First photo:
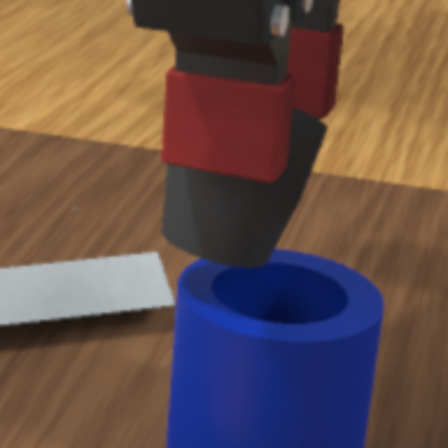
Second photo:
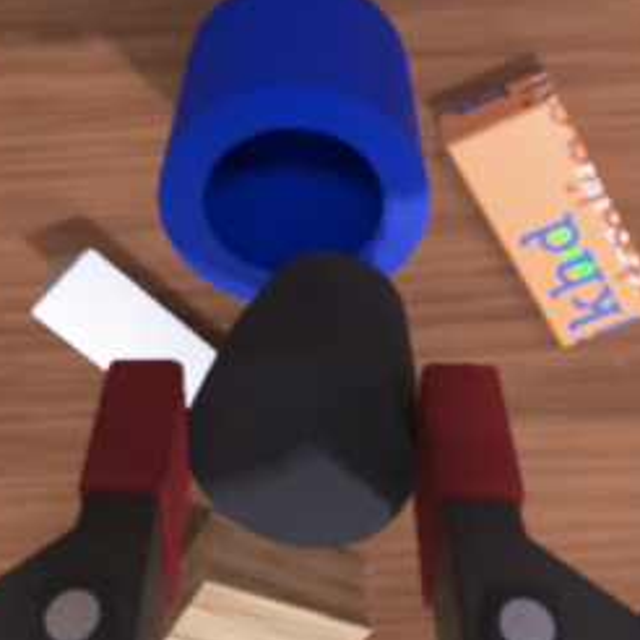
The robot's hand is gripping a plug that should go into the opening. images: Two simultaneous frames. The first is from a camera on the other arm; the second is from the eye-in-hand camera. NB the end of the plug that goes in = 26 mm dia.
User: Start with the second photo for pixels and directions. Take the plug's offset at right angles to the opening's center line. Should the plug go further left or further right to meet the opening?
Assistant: left

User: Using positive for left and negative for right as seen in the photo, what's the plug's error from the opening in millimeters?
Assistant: -6 mm

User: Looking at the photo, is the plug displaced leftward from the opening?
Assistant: No

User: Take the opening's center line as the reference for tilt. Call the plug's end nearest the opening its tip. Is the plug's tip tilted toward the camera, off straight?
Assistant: No.

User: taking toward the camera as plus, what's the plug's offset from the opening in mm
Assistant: -12 mm

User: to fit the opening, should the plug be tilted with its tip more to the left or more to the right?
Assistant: left

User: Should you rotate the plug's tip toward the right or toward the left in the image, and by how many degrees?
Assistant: Toward the left, 10°
